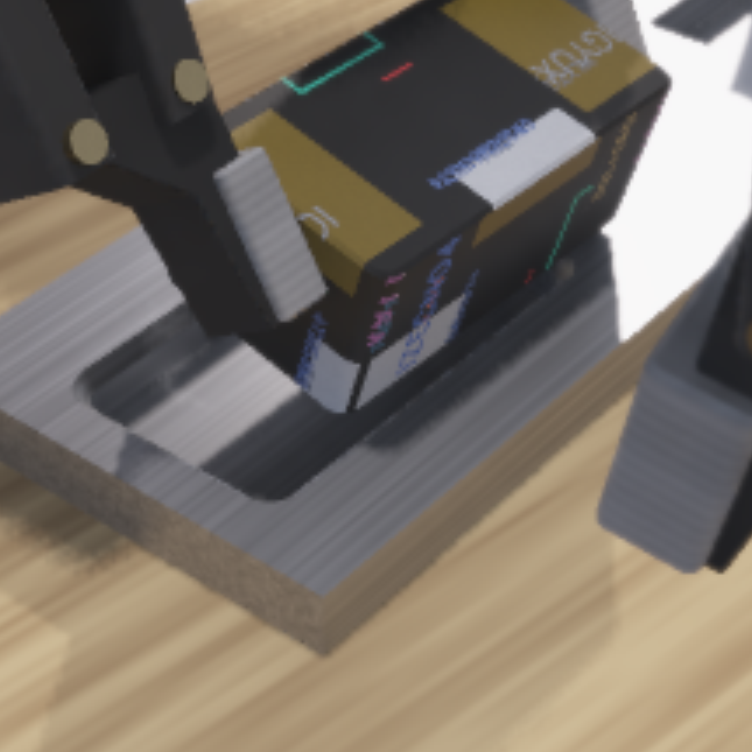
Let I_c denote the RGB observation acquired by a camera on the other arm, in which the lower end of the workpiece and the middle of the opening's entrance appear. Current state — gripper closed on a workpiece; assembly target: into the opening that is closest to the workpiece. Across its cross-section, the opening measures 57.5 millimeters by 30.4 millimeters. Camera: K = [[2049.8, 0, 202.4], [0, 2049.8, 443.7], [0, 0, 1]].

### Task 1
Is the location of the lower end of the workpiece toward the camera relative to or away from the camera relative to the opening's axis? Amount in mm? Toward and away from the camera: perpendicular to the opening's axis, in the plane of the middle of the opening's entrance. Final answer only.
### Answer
10 mm away
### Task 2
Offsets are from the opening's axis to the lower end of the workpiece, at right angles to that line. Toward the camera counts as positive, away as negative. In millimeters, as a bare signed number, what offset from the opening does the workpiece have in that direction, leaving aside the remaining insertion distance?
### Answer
-10
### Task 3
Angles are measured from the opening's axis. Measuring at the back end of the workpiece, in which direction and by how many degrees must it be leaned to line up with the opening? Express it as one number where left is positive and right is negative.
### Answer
+11.9°
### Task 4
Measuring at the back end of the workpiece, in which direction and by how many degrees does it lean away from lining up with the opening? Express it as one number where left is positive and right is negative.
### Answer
-11.9°
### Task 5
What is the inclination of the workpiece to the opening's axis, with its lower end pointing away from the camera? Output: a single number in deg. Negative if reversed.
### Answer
+8.8
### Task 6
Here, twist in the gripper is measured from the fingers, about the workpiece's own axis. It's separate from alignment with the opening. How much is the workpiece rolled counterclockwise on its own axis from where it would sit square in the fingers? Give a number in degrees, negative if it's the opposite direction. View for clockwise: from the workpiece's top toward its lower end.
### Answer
-1.3
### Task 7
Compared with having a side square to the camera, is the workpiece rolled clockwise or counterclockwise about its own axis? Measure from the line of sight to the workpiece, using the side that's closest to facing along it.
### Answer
Clockwise
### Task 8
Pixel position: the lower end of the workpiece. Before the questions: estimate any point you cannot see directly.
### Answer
[400, 244]
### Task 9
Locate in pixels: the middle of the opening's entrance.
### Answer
[330, 324]
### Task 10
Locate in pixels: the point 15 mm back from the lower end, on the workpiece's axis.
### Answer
[429, 155]
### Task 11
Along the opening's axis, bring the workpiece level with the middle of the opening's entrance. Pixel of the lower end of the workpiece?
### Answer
[399, 278]
